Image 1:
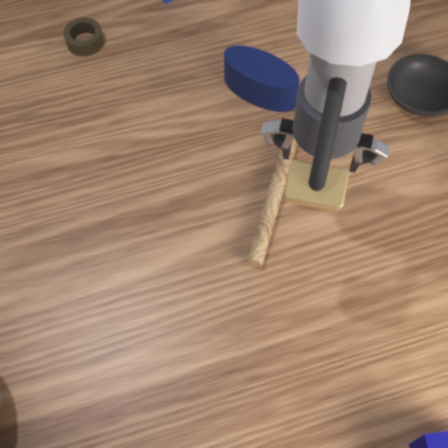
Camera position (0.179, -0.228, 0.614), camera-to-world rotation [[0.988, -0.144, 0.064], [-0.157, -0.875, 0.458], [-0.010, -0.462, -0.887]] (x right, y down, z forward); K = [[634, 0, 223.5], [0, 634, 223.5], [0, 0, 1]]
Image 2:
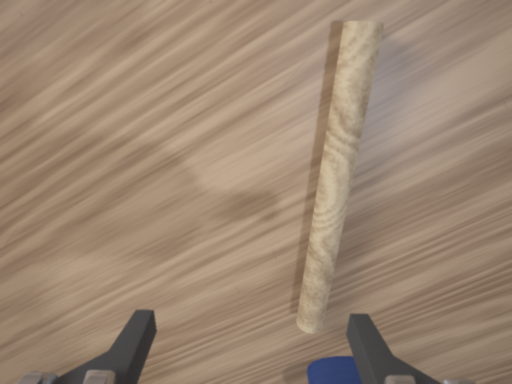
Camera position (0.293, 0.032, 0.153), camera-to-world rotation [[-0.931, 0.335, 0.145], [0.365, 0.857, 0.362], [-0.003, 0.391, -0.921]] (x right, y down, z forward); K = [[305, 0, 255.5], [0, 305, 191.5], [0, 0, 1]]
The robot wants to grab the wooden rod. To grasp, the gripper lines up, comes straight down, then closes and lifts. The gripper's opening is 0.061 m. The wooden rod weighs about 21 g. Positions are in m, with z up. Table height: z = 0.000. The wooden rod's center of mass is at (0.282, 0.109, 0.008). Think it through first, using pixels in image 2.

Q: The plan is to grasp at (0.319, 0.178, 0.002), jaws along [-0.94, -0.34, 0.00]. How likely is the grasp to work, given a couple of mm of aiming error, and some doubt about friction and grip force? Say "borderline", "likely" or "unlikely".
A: Open fingertips: (266, 332) and (342, 284)
Their height above the table: 0.002 m
Way in: clear.
The fingers overlap it by 0.014 m from their tips.
They meet a corner or a slope.
That's too steep for friction to hold.
Answer: unlikely
